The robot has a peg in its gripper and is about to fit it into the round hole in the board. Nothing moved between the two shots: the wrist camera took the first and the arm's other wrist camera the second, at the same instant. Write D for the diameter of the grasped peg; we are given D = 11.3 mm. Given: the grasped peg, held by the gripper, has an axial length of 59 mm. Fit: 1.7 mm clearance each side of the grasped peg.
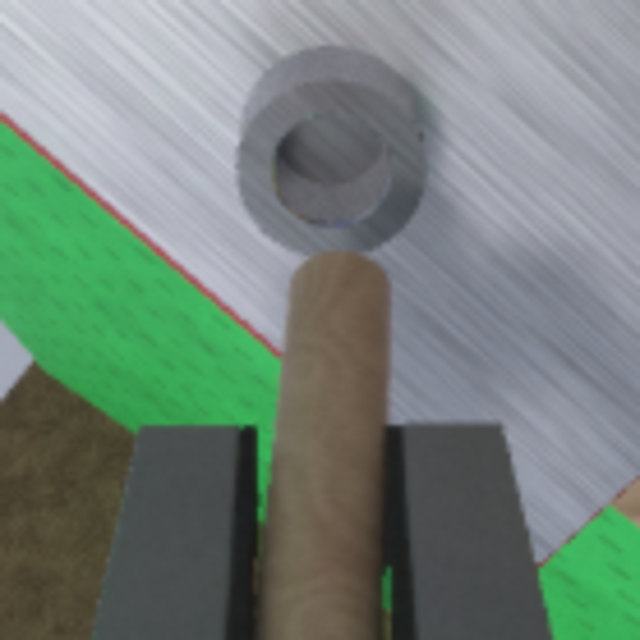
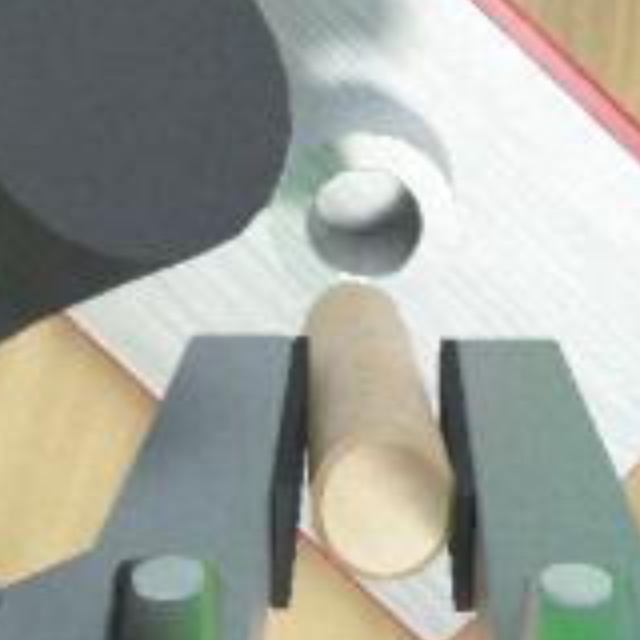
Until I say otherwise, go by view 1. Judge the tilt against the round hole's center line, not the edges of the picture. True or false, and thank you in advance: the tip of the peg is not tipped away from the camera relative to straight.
True

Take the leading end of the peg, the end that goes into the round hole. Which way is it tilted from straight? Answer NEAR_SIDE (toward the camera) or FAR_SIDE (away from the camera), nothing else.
NEAR_SIDE

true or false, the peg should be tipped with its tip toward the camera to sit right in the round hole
false

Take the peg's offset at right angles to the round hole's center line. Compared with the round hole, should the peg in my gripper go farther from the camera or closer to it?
It should go closer to the camera.

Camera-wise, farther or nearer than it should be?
Farther

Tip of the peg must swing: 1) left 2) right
1

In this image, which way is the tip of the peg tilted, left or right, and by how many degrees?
Right, 3 degrees

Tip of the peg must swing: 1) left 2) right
1
